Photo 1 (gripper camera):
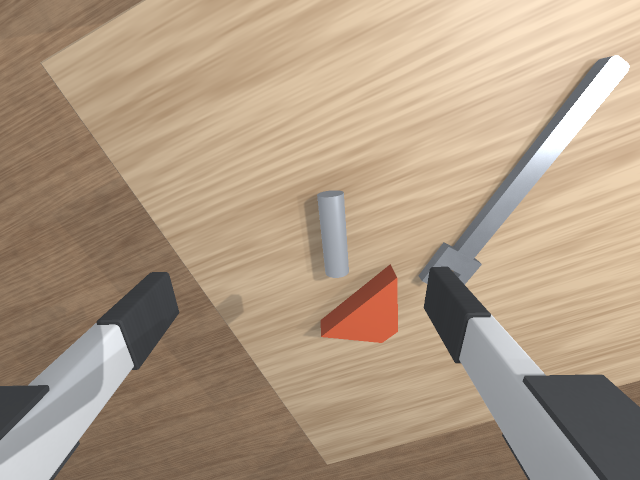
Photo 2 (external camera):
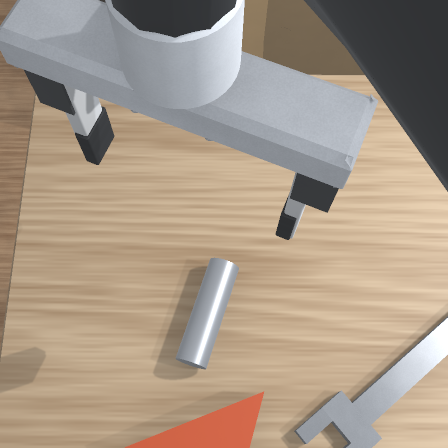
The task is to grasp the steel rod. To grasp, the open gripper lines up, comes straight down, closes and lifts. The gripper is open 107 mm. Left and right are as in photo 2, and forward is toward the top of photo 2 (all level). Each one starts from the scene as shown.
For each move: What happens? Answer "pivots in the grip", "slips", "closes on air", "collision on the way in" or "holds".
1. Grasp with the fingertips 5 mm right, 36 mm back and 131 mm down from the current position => closes on air
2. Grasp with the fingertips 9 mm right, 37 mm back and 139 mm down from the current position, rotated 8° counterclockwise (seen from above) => slips
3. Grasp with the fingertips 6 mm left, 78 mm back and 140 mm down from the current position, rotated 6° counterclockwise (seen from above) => collision on the way in
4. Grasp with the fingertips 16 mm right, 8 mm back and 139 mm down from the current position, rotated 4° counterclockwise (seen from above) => slips
